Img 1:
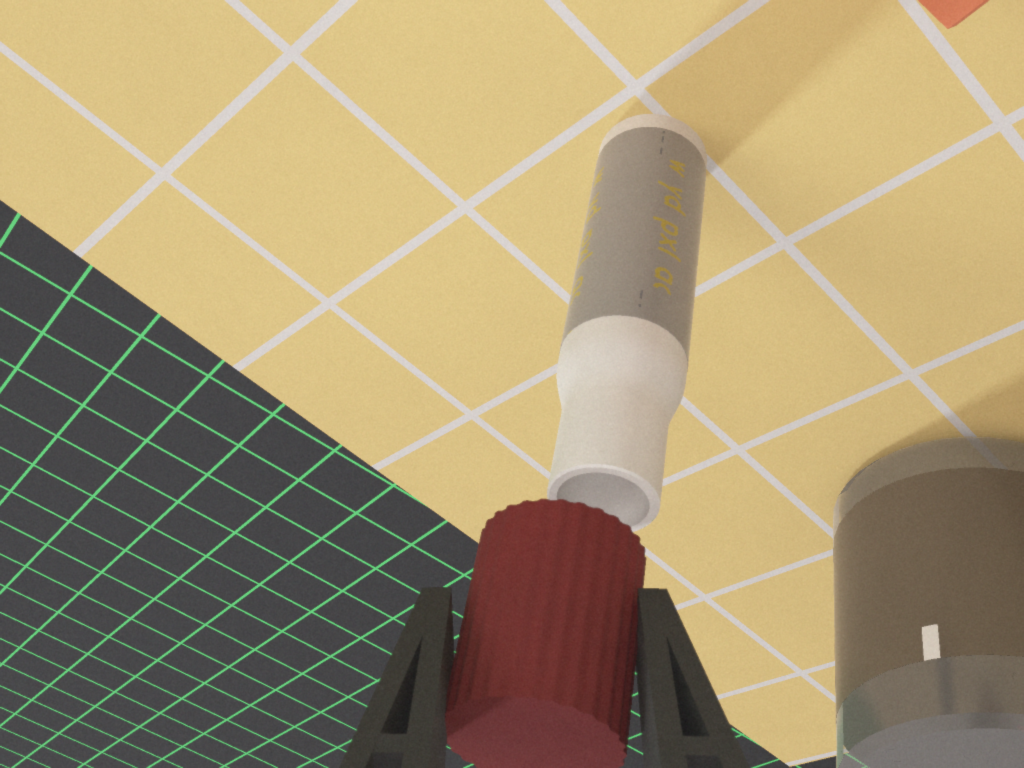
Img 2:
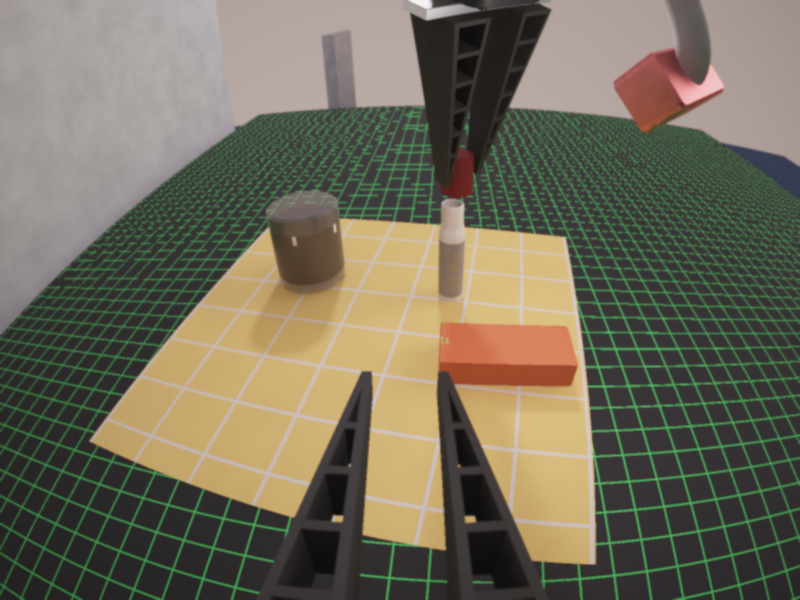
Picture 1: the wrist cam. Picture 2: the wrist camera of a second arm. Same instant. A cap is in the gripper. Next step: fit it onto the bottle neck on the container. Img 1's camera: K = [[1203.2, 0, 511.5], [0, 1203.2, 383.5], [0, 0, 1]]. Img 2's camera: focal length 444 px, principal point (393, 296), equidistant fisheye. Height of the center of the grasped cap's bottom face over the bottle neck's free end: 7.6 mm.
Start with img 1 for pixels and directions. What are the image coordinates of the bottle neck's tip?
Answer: (602, 502)
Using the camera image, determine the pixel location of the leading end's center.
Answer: (562, 550)
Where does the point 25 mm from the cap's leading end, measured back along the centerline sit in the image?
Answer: (535, 721)
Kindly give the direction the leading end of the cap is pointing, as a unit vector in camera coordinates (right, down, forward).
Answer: [0.16, -0.73, 0.67]
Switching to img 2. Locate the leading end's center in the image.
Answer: (456, 191)
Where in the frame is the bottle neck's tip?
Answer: (452, 203)
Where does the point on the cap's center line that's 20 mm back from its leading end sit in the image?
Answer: (456, 164)
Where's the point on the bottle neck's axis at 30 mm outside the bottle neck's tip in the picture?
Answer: (453, 162)
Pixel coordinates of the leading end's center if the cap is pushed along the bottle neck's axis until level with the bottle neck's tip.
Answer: (456, 201)
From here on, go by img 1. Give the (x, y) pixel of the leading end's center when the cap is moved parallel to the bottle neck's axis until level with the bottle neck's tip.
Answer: (570, 504)
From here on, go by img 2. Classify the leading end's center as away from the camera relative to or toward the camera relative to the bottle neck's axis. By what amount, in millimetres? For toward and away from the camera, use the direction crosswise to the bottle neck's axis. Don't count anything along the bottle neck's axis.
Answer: away, 4 mm
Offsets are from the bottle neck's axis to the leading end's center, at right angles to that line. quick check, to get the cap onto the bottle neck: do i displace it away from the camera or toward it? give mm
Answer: toward the camera, 4 mm
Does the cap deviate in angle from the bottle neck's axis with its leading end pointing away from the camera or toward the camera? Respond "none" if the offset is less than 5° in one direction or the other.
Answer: none
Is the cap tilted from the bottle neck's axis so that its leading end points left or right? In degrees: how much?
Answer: 0°
